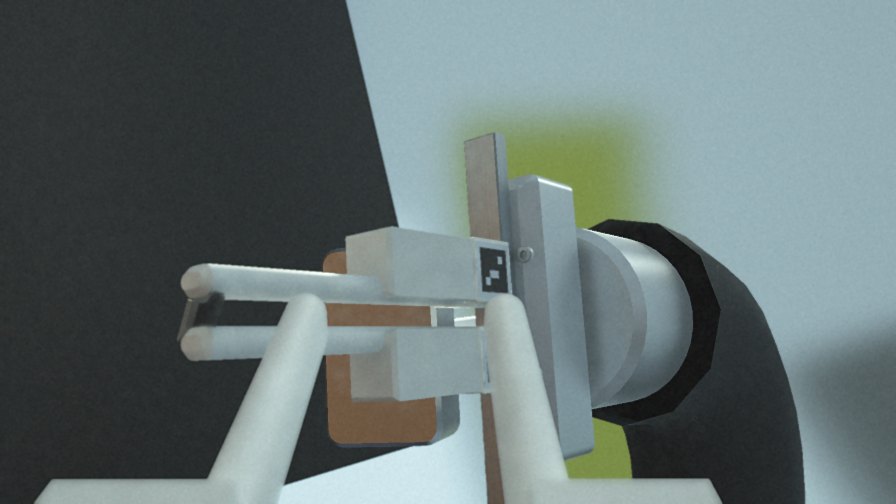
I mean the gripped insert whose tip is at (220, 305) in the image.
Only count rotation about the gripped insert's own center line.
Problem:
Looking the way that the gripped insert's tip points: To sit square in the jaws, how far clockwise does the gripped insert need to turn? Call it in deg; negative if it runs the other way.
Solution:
14
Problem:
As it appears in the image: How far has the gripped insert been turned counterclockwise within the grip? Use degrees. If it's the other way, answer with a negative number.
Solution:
-14
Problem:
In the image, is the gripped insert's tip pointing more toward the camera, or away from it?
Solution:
Toward
